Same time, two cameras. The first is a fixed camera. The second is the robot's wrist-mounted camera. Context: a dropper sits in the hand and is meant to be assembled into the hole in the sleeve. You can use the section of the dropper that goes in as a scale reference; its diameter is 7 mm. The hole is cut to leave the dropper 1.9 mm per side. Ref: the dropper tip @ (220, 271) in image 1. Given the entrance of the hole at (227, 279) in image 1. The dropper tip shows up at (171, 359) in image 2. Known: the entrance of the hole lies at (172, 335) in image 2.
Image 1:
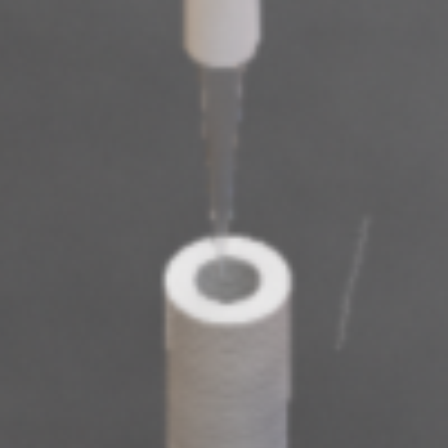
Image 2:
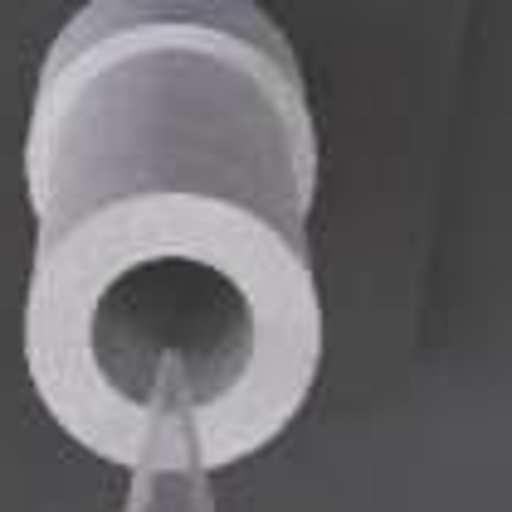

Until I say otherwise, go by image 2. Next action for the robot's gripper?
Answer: Move the dropper 1 mm nearer to the camera. Then guide it straight in.

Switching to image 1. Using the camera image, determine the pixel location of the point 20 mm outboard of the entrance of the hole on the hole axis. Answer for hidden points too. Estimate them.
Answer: (228, 184)

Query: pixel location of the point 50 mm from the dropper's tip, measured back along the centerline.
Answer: (221, 24)

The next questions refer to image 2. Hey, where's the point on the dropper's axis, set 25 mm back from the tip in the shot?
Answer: (170, 494)

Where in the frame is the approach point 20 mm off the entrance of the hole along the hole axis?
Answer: (173, 436)

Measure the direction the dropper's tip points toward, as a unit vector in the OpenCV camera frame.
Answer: [0.00, -0.30, 0.95]

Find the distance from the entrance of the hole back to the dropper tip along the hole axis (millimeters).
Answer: 1 mm

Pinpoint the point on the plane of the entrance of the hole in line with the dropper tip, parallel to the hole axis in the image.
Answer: (171, 354)

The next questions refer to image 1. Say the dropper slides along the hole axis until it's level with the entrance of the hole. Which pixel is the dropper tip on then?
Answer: (220, 276)

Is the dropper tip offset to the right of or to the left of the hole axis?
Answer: Left

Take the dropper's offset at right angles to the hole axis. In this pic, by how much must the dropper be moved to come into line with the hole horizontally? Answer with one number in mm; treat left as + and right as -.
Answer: -1 mm
